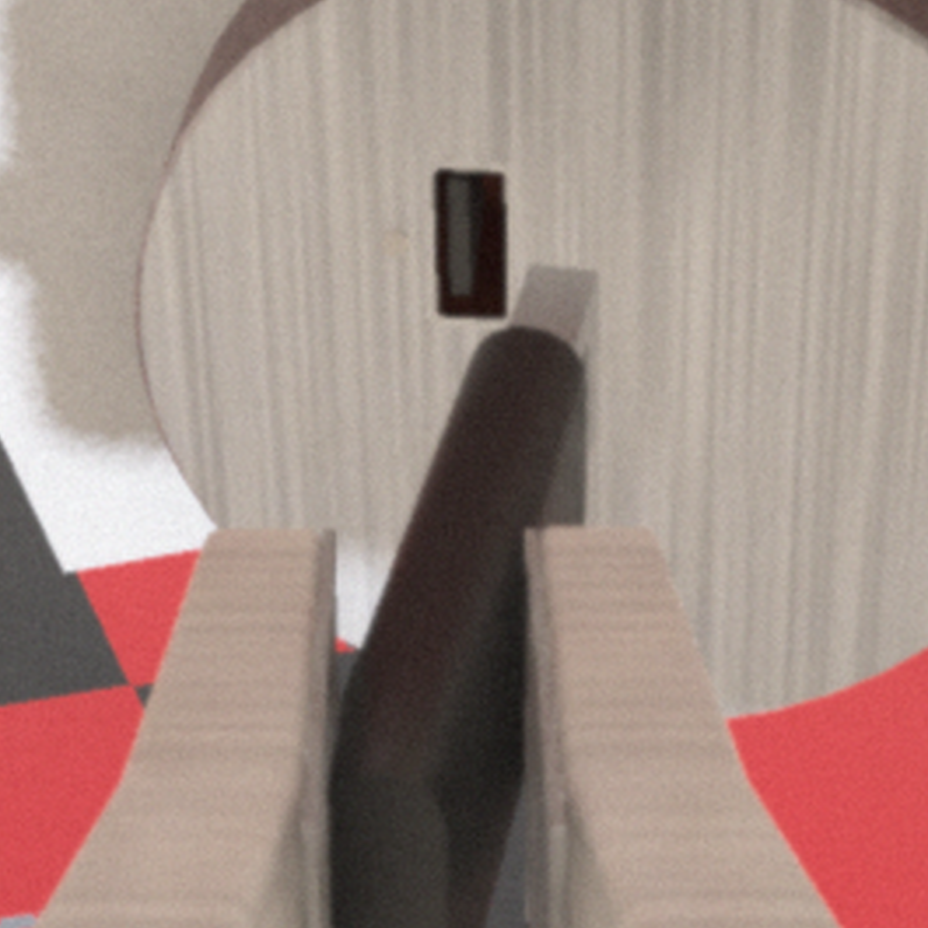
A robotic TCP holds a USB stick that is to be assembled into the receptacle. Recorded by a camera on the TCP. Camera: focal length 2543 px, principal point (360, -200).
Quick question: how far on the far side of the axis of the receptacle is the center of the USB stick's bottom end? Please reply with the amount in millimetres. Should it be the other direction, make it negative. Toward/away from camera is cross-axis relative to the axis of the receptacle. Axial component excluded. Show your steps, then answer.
Tip at (563, 348), receptacle at (470, 245)
Gap along the axis ≈ 17.5 mm
Pushed straight in, it lands at (579, 195)
Its miss has a component of 66.3 px to the near side
Scale that way ≈ 11.86 px/mm
Offset = 66.3 / 11.86 = 5.6 mm
Answer: -5.6
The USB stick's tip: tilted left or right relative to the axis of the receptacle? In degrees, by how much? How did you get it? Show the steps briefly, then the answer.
Tip at (563, 348)
30 mm back along its center line: (468, 646)
If it were straight, that would be at (526, 694)
The difference has a component of 64.4 px left
At about 19.0 px/mm, that's 64.4 / 19.0 = 3.4 mm
Its back end leans asin(3.4 / 30) = 7° that way, so its tip points right
Answer: Right, 7°
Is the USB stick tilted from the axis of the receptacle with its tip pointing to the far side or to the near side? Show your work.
Tip at (563, 348)
30 mm back along its center line: (468, 646)
If it were straight, that would be at (526, 694)
The difference has a component of 33.7 px to the near side
At about 14.35 px/mm, that's 33.7 / 14.35 = 2.3 mm
Its back end leans asin(2.3 / 30) = 4° that way, so its tip points to the far side
Answer: Far side
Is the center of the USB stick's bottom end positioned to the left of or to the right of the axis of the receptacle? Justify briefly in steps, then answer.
Tip at (563, 348), receptacle at (470, 245)
Gap along the axis ≈ 17.5 mm
Pushed straight in, it lands at (579, 195)
Its miss has a component of 101.1 px right
Scale that way ≈ 14.26 px/mm
Offset = 101.1 / 14.26 = 7.1 mm
Answer: Right
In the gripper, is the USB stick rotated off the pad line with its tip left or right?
Right
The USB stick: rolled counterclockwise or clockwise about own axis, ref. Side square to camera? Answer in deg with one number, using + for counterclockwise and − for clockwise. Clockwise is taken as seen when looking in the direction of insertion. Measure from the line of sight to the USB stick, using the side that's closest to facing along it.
+15
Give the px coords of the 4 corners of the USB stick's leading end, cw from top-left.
(529, 261), (599, 269), (597, 433), (528, 425)
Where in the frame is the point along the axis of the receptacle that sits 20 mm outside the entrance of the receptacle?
(440, 424)
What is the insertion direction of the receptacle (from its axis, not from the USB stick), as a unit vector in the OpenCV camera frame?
[0.14, -0.42, 0.90]
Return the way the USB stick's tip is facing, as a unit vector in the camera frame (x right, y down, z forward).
[0.24, -0.33, 0.91]
